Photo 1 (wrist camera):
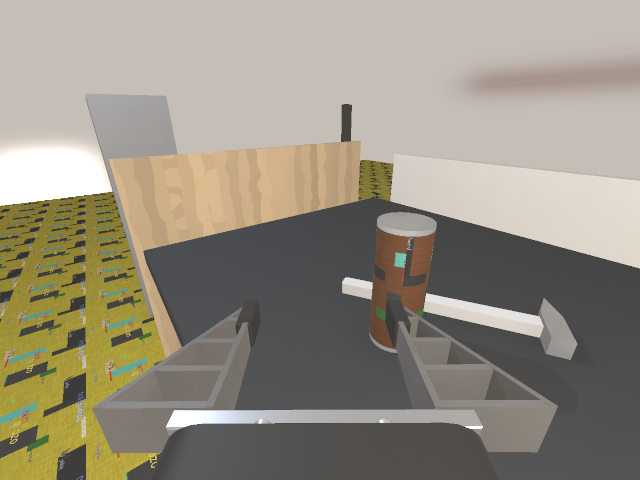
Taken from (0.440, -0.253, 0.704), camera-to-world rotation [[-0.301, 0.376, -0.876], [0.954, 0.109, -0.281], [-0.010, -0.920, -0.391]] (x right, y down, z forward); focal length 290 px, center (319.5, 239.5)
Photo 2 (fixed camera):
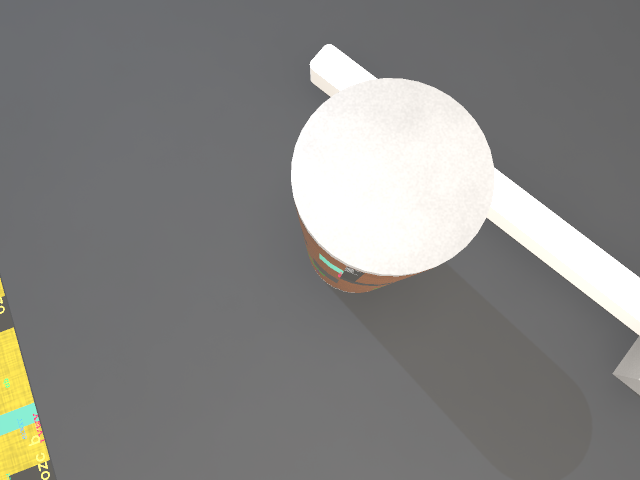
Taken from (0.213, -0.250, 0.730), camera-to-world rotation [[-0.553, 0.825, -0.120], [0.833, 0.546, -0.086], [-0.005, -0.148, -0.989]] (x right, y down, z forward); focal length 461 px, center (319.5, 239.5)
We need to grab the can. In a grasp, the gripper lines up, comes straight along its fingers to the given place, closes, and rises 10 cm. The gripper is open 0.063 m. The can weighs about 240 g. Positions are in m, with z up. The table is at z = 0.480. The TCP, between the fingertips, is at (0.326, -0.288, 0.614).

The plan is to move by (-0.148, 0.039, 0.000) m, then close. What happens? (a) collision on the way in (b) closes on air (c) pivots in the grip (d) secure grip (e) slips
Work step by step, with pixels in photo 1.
Open fingertips: (376, 222) and (445, 222)
Their height above the table: 0.134 m
Way in: clear.
The fingers overlap it by 0.021 m from their tips.
Width at the pads: 0.051 m
Once gripped, the pads press on it about 15° from head-on.
Weight: about 240 g
Center of mass: (399, 283)
The pads can hold that.
Answer: d

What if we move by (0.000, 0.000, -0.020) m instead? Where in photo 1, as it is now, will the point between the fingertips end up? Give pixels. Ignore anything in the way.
(323, 343)

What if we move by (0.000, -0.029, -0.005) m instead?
(271, 308)

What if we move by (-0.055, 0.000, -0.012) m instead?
(346, 278)

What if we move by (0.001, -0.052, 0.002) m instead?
(230, 293)

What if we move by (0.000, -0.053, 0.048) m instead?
(218, 210)

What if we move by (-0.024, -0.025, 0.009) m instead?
(294, 267)

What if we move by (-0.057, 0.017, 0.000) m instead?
(373, 264)

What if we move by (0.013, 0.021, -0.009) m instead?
(358, 351)
